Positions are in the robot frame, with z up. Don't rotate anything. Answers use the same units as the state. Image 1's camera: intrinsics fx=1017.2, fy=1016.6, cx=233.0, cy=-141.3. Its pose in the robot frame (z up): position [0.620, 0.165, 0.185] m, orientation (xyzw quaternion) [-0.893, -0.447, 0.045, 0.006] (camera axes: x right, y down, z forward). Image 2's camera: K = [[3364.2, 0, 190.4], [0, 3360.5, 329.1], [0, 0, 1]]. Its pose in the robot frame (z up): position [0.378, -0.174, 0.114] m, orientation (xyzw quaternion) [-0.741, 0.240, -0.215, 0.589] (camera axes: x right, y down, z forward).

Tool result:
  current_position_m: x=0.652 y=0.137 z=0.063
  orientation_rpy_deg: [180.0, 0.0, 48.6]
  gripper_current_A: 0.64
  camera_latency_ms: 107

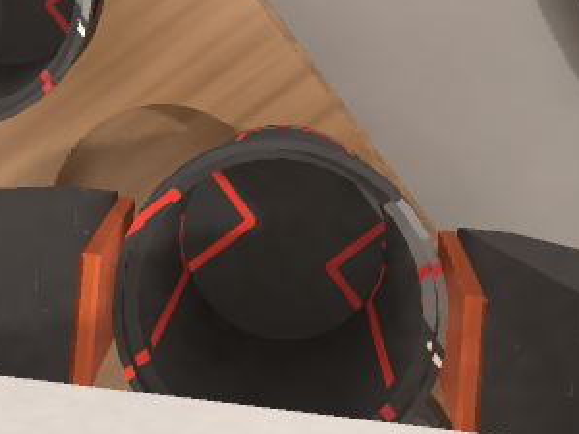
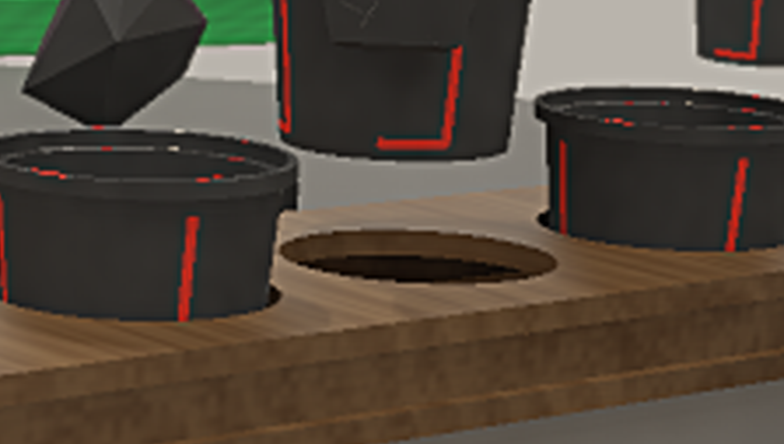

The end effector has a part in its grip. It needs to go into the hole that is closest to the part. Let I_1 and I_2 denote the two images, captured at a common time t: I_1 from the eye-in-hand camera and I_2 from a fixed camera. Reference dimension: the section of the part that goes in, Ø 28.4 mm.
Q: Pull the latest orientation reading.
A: [180.0, 0.0, 48.6]
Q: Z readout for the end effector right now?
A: 0.063
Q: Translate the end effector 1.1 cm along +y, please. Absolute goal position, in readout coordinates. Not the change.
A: x=0.652 y=0.148 z=0.063
